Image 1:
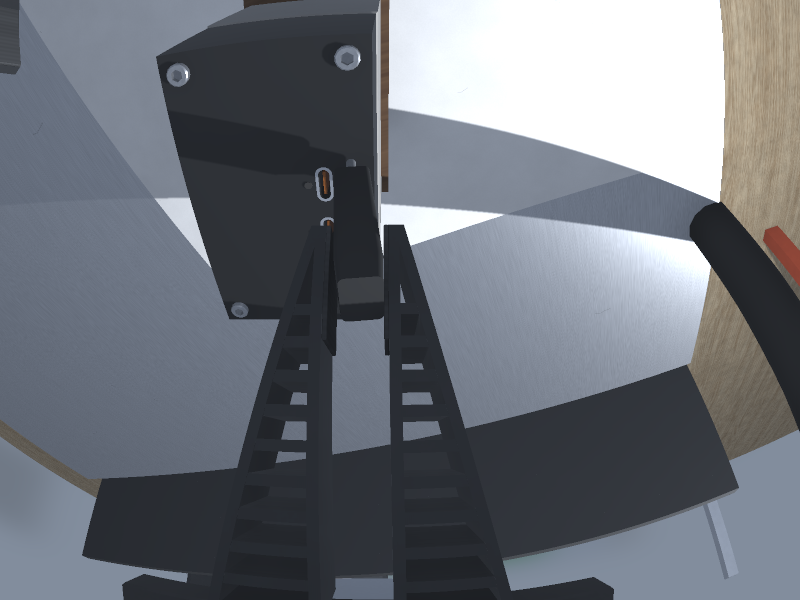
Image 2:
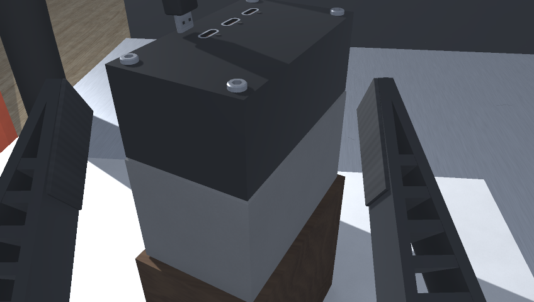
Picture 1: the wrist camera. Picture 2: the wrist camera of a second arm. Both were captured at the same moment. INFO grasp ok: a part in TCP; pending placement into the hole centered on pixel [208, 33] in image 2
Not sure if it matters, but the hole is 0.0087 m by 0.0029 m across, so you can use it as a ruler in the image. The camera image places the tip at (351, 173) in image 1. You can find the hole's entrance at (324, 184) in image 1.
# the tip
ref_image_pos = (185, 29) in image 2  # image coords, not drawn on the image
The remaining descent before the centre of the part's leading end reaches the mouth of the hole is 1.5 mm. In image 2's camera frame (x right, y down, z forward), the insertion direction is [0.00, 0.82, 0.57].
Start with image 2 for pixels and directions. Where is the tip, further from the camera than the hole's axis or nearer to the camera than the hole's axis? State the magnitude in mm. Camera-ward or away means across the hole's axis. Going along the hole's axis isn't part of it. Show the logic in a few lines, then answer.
Image 2: tip at (185, 29), hole at (208, 33)
Image 1: tip at (351, 173), hole at (324, 184)
Let g be the gap along the axis, d the offset away from image 2's camera, and s the offset to the right in image 2
s ≈ -8.2 mm
In image 2 it looks 1.8 mm out along the axis: 0.94 g + 0.33 d + 0.01 s = 1.8
In image 1 it looks 6.0 mm across the axis (right is positive): 0.81 d - 0.59 s = 6.0
Solving: g = 1.5 mm, d = 1.4 mm
Answer: Further, 1.4 mm
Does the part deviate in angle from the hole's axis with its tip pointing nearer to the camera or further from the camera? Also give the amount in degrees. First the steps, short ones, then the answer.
If it were straight, the part would be seen about 71° from end-on
It's seen about 73° from end-on
Its tail end leans 73 - 71 = 2° further from the camera, so its tip points nearer to the camera
Answer: Nearer, 2°
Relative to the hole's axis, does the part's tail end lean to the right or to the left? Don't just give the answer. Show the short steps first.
Tip at (185, 29)
10 mm back along its center line: (180, 2)
If it were straight, that would be at (182, 2)
The difference has a component of 2.9 px to the left
At about 2.82 px/mm, that's 2.9 / 2.82 = 1.0 mm
Its tail end leans asin(1.0 / 10) = 6° that way, so its tip points to the right
Answer: Left
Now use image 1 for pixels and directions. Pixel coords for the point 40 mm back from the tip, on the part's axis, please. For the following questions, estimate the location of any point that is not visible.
(359, 269)
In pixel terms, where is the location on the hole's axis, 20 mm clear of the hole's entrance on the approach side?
(314, 228)
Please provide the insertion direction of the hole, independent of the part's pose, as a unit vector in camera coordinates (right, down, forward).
[-0.03, -0.70, 0.72]
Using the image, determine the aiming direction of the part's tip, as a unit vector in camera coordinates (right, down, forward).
[-0.13, -0.66, 0.74]
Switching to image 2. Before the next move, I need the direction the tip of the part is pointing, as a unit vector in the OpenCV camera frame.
[0.11, 0.82, 0.56]
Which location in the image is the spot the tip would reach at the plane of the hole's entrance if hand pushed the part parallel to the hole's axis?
(186, 33)
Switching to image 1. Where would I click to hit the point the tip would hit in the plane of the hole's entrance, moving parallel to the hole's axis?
(351, 170)
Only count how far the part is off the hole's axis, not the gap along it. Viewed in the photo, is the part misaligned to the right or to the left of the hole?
Right
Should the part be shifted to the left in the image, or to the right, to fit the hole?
It should be shifted to the left.
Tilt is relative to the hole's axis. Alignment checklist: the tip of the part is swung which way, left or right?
left
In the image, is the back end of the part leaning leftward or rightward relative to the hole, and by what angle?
Rightward, 5°
